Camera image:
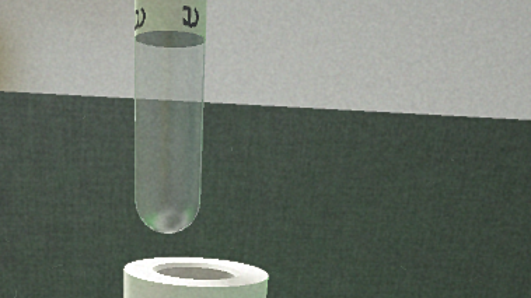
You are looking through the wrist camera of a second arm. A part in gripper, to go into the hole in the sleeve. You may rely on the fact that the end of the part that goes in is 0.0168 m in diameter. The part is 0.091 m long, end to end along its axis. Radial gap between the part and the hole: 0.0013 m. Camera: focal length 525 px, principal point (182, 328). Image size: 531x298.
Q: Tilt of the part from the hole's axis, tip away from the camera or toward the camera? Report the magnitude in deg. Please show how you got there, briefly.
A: Tip at (167, 232)
50 mm back along its center line: (170, 16)
If it were straight, that would be at (175, 15)
The difference has a component of 0.7 px away from the camera
At about 1.15 px/mm, that's 0.7 / 1.15 = 0.6 mm
Its rear end leans asin(0.6 / 50) = 1° that way, so its tip points toward the camera
=> toward, 1°

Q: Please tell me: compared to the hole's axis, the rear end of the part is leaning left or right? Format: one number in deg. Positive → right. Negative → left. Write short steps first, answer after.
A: Tip at (167, 232)
50 mm back along its center line: (170, 16)
If it were straight, that would be at (175, 15)
The difference has a component of 5.2 px left
At about 4.3 px/mm, that's 5.2 / 4.3 = 1.2 mm
Its rear end leans asin(1.2 / 50) = 1° that way, so its tip points right
=> -1

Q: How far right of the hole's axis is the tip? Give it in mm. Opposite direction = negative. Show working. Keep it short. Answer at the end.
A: Tip at (167, 232), hole at (196, 270)
Gap along the axis ≈ 7.5 mm
Pushed straight in, it lands at (166, 261)
Its miss has a component of 30.2 px left
Scale that way ≈ 3.92 px/mm
Offset = 30.2 / 3.92 = 7.7 mm
=> -7.7

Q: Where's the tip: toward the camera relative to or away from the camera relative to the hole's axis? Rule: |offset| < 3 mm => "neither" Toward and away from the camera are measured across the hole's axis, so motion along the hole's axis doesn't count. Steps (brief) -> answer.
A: Tip at (167, 232), hole at (196, 270)
Gap along the axis ≈ 7.5 mm
Pushed straight in, it lands at (166, 261)
Its miss has a component of 7.9 px away from the camera
Scale that way ≈ 0.73 px/mm
Offset = 7.9 / 0.73 = 10.8 mm
=> away
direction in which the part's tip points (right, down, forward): [-0.02, 0.96, 0.29]
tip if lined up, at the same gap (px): (197, 239)
